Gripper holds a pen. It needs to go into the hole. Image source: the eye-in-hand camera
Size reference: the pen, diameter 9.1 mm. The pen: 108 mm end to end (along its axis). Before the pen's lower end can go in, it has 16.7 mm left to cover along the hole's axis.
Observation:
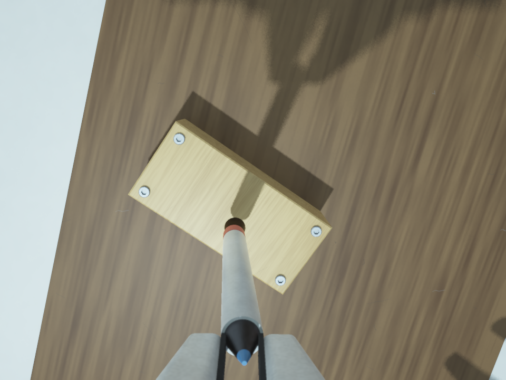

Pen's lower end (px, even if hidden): (233,235)
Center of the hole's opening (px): (234,227)
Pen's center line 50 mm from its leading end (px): (236,270)
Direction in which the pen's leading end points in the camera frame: [-0.06, -0.13, 0.99]
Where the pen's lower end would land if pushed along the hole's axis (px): (234,224)
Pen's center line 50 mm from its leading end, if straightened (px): (231,279)
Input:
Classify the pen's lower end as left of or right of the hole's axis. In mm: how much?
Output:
Left, 0.2 mm
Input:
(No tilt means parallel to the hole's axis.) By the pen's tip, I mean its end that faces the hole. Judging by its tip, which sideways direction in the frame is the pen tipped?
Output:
Left
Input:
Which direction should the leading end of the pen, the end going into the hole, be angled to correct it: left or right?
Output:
right
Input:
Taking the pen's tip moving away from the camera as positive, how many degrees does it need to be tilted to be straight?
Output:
-3°
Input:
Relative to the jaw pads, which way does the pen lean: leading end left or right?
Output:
Left
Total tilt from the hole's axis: 4°
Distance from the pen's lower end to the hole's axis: 1.4 mm
